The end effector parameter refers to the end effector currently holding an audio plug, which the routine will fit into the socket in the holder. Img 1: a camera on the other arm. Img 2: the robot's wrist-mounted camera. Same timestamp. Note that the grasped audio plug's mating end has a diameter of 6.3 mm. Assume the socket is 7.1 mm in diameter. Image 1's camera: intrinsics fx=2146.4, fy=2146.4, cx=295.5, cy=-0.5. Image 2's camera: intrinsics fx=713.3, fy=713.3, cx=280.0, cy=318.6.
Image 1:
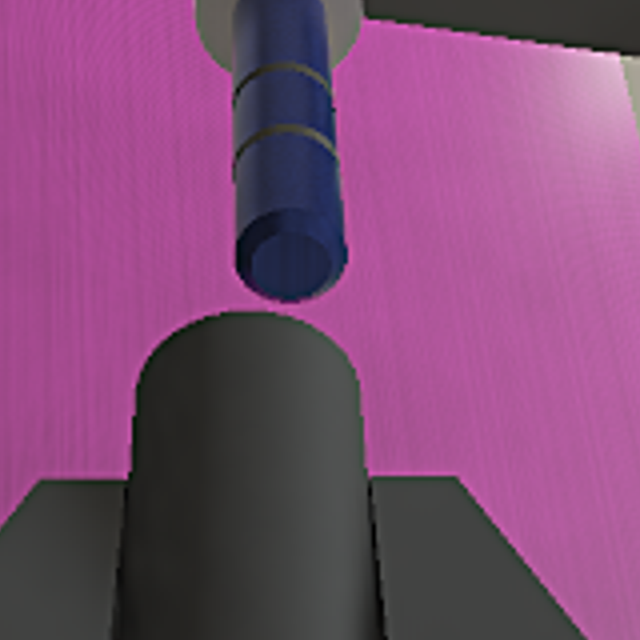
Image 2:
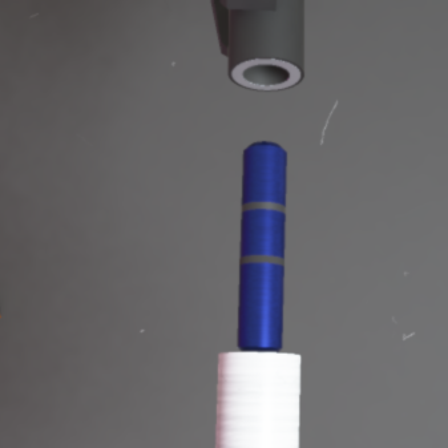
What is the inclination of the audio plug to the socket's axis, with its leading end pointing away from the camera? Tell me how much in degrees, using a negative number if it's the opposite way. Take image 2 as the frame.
0

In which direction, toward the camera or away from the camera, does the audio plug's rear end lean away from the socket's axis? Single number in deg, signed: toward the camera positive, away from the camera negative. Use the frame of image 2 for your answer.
0

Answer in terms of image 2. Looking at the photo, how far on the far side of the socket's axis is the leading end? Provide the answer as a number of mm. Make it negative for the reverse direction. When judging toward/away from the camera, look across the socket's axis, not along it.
-2

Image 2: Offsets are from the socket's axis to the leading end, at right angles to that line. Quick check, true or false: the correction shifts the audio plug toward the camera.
False

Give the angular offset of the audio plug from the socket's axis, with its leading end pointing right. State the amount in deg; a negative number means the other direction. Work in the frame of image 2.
1

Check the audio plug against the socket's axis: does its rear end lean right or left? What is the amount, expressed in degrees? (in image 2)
1 deg left

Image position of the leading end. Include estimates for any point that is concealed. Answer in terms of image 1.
(291, 266)

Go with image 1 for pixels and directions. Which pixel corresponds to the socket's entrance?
(248, 402)

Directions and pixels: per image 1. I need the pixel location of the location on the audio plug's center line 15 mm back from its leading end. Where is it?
(284, 127)

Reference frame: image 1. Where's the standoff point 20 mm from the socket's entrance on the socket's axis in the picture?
(247, 183)

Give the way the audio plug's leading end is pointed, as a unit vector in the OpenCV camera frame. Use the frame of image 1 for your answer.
[0.03, 0.46, -0.89]

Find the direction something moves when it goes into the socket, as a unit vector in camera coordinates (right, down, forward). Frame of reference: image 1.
[0.02, 0.47, -0.88]

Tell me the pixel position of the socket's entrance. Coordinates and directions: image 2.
(266, 75)

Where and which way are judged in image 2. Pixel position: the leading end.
(265, 146)

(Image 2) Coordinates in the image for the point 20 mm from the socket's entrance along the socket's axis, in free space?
(264, 206)

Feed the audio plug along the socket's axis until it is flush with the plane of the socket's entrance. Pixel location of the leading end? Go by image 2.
(266, 67)

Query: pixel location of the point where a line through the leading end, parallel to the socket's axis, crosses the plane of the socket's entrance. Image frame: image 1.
(295, 404)

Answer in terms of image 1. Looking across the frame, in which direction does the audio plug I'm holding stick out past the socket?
To the right.

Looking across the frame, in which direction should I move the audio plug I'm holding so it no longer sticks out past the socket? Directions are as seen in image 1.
To the left.
